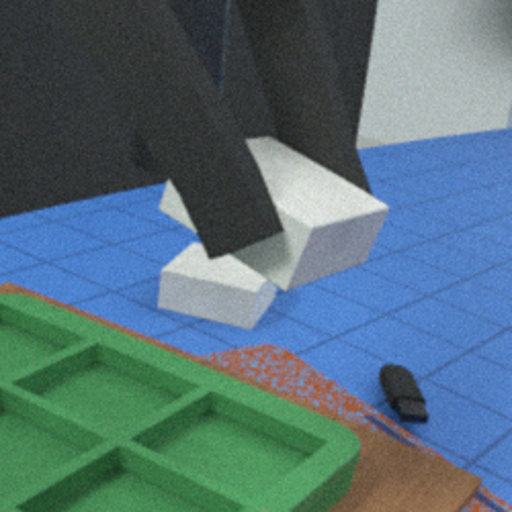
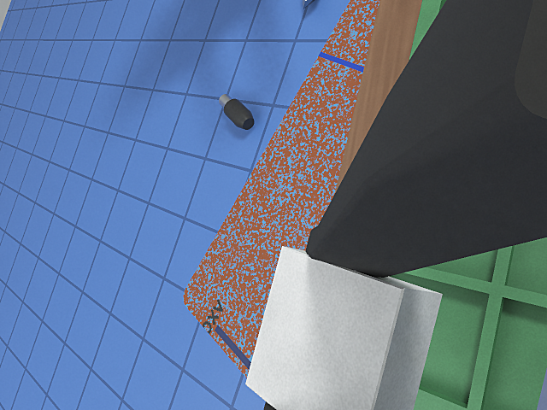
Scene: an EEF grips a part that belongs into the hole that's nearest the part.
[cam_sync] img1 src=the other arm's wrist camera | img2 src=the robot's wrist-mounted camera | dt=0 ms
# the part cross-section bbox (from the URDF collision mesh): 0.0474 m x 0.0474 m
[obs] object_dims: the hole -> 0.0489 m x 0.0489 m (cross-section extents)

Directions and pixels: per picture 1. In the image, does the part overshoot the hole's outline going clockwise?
Yes.
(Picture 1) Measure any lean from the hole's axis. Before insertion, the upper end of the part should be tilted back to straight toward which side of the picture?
Left
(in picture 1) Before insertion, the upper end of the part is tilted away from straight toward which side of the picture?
Right
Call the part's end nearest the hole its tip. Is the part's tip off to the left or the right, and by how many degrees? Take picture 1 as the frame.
The left, 12°
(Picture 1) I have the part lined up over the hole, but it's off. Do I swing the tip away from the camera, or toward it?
Toward the camera.
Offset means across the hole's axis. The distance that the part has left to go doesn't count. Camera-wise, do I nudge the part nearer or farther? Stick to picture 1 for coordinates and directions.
nearer
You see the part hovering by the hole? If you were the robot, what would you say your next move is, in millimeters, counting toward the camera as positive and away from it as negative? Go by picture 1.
+1.0 mm
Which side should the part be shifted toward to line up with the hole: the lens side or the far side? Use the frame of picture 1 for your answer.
the lens side
